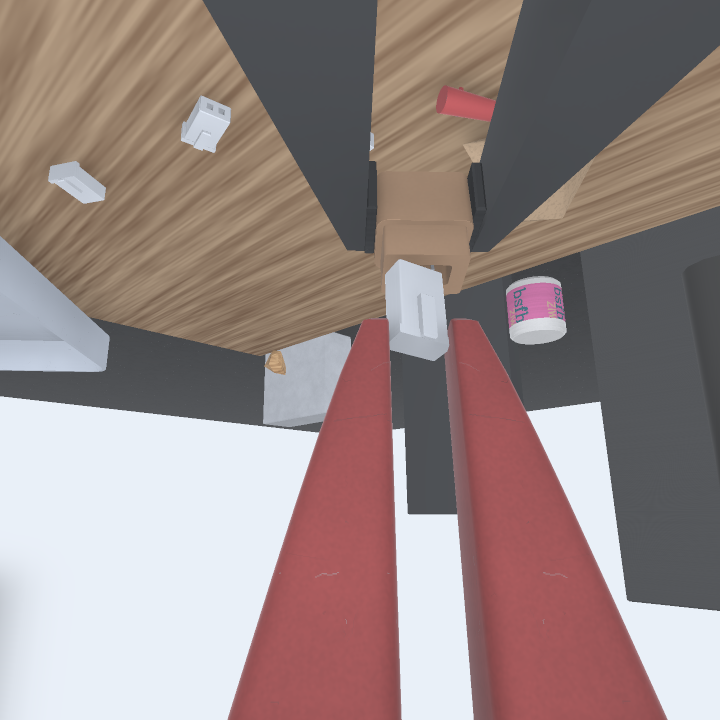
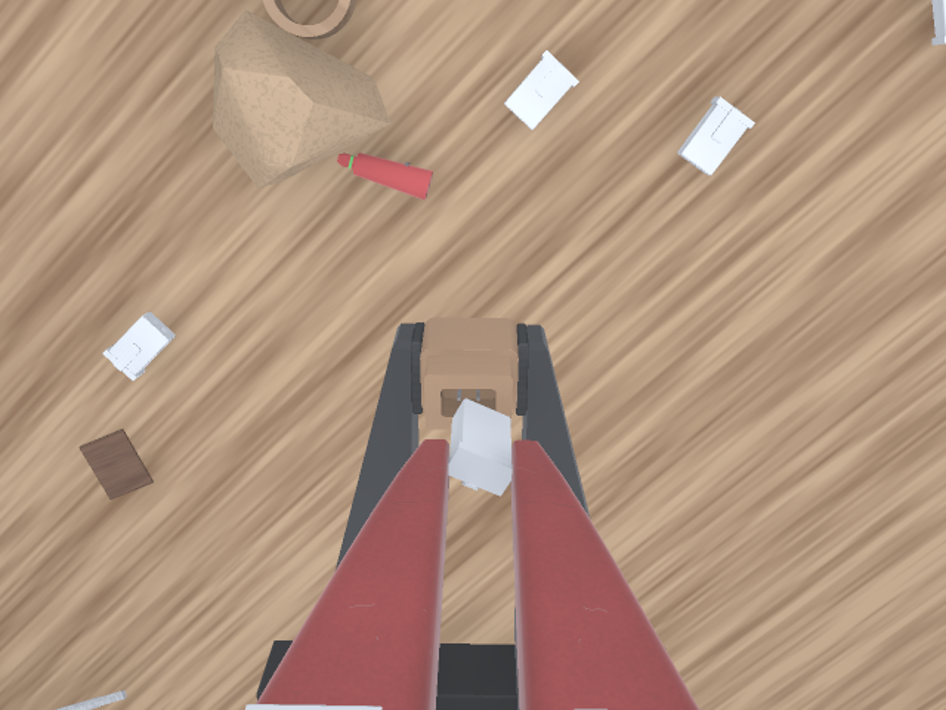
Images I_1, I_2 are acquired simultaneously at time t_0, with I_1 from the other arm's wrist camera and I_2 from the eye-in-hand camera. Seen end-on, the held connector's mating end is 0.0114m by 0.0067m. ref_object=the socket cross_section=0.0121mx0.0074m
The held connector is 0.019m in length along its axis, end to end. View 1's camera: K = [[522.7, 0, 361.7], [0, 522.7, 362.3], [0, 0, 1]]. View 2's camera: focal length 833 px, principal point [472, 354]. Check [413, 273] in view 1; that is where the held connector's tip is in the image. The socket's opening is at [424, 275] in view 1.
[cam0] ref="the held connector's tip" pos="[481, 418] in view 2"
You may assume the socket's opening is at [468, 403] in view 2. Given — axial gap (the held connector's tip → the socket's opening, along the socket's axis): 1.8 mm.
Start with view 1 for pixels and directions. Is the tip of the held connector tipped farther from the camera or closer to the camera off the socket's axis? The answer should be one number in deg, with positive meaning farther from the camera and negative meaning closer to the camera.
0

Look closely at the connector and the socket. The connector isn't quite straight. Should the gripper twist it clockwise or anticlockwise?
anticlockwise

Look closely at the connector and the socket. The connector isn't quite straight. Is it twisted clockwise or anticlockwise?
clockwise

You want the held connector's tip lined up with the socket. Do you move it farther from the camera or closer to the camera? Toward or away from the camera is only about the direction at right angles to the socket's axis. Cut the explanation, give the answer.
farther

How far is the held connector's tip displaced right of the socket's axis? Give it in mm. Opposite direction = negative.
-2

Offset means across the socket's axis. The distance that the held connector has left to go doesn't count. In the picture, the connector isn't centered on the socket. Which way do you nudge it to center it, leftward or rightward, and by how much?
Rightward, 2 mm

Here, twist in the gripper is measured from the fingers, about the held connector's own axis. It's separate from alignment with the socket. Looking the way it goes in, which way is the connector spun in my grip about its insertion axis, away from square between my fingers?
Clockwise

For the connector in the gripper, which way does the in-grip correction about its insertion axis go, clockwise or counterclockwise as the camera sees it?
counterclockwise
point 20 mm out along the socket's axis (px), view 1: [429, 350]
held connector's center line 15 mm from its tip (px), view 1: [416, 330]
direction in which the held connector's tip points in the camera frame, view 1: [-0.01, -0.88, 0.47]
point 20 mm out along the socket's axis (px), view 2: [466, 458]
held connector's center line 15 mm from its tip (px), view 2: [480, 459]
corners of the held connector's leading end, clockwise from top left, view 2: [464, 396], [511, 417], [497, 439], [451, 419]
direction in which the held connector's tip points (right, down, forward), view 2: [0.02, -0.50, 0.87]
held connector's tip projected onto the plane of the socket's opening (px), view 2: [481, 413]
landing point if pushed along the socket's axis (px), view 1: [412, 267]
